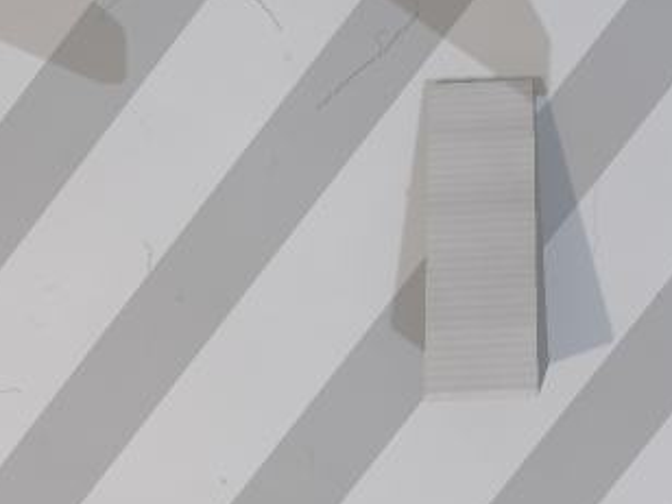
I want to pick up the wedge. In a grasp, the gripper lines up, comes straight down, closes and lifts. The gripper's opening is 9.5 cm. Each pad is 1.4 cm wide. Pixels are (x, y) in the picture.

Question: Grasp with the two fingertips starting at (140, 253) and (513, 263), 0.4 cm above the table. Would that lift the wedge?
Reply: No
